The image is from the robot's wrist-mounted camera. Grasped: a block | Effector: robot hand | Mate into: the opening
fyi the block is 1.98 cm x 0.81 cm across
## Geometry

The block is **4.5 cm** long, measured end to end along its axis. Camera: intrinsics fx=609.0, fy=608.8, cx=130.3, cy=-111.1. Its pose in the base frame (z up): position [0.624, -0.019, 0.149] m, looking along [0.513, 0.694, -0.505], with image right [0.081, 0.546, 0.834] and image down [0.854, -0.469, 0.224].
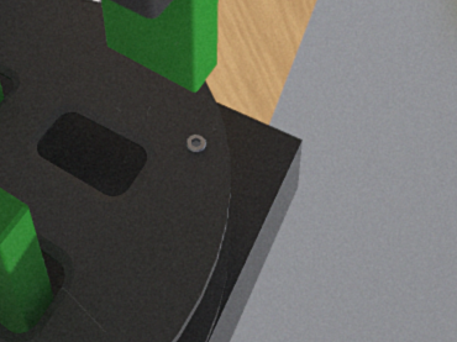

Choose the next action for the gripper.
Tilt the block's back end 3° farther from the camera, pivoting on its tip. Twist it 3° counterclockwise, as seen from its back end. Move the block 17.1 mm left and 14.8 mm farther from the camera. Then guide it straight in.
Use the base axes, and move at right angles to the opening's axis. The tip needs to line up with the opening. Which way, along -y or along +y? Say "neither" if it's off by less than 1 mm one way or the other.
neither
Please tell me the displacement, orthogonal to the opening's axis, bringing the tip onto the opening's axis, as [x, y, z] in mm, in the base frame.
[0.0, 0.3, -22.6]
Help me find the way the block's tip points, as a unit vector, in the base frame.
[1.00, 0.04, -0.04]
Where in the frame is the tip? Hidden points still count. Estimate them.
x=161, y=56
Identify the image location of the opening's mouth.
x=90, y=148
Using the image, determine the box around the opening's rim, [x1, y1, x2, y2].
[29, 105, 153, 200]
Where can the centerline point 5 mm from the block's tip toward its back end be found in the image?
x=159, y=37
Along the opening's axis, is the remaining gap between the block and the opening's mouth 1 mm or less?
no
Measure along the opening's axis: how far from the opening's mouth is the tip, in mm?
42.9 mm
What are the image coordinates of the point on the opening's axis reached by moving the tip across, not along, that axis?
x=66, y=15
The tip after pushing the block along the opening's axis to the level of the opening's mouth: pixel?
x=171, y=194
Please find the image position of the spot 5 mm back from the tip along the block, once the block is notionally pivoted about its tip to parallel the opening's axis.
x=159, y=36
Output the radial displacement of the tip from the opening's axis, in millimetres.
22.6
